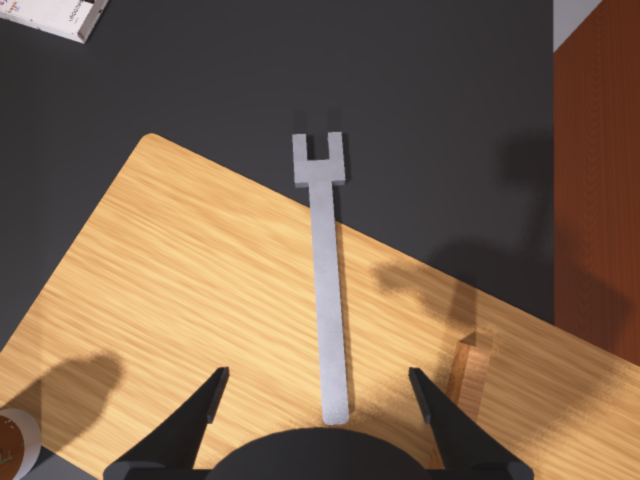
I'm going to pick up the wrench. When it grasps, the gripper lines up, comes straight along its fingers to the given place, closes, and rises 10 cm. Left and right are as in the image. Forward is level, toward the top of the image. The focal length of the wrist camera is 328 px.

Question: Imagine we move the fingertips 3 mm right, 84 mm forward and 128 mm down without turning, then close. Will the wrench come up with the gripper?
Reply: No.

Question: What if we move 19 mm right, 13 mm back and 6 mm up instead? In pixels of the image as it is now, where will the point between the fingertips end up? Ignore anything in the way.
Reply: (373, 412)

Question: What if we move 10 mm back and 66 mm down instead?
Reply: (319, 367)
